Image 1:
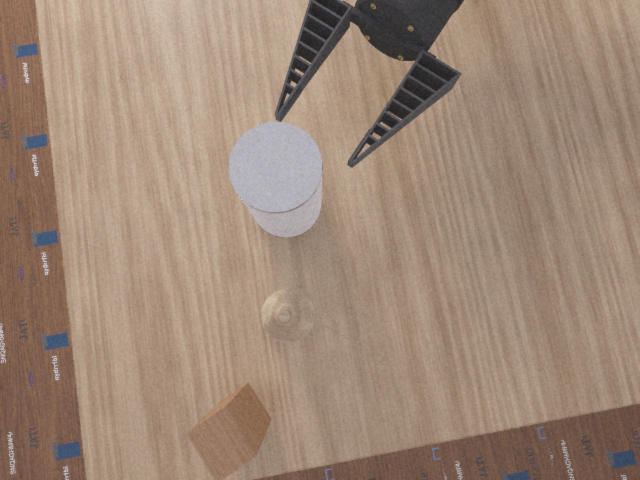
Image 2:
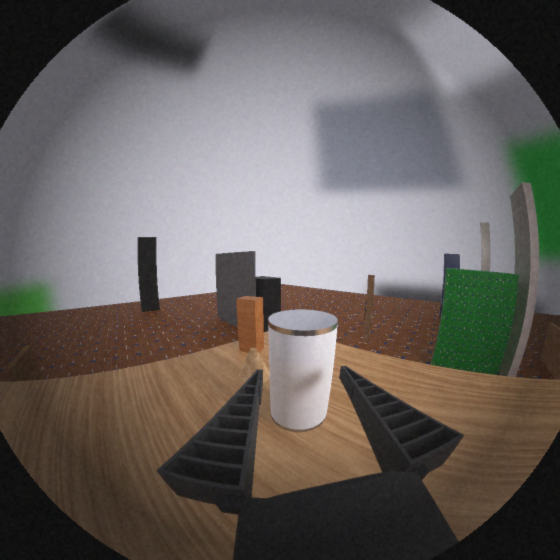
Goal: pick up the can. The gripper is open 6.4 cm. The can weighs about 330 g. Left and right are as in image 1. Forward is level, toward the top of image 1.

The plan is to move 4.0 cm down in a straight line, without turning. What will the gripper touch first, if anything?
Nothing
